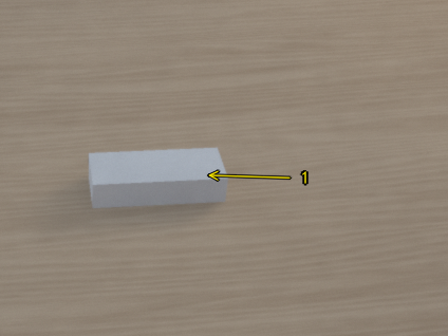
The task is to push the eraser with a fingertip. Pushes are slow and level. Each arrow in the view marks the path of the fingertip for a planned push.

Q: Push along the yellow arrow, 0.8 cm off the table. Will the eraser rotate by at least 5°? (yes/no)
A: no
